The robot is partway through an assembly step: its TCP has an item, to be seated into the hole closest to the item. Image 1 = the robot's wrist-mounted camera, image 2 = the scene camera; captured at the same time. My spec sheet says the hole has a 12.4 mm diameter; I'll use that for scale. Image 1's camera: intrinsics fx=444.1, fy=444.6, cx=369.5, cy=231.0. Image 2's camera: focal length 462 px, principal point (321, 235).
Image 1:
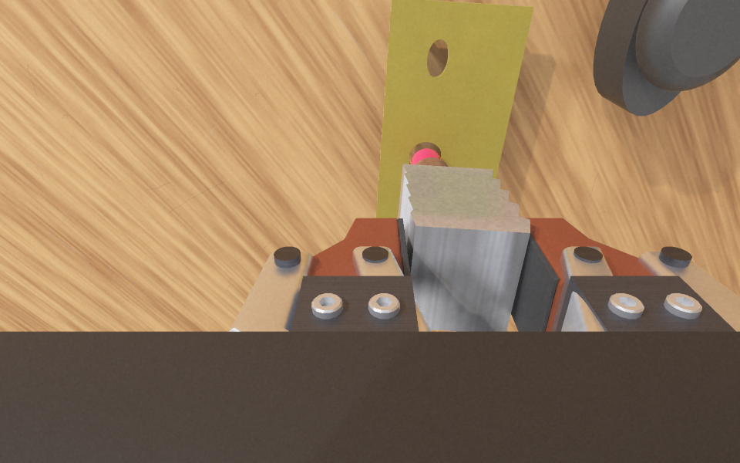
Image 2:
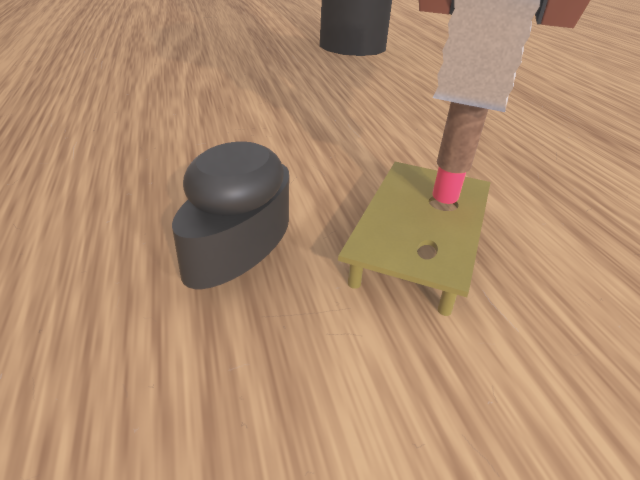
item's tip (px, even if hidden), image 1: (425, 162)
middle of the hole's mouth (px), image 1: (425, 157)
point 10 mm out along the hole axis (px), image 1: (428, 168)
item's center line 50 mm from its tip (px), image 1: (443, 218)
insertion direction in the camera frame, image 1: [0.00, -0.52, 0.86]
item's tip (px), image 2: (445, 196)
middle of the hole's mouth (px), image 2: (443, 203)
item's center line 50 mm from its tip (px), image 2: (476, 78)
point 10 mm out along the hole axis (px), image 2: (448, 182)
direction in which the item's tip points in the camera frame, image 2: [-0.04, 0.75, 0.66]
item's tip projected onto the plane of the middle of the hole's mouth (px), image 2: (443, 202)
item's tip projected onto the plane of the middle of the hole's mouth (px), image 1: (425, 159)

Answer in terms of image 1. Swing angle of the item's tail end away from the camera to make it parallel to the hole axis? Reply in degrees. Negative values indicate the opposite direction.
5.3

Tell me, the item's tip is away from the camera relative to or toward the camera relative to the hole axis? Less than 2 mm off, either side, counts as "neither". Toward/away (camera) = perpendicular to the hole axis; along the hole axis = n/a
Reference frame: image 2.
neither

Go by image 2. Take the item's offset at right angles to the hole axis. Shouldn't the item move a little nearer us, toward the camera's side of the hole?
Yes

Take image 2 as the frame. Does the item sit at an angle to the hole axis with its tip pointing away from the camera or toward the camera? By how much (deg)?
away, 5.1 degrees
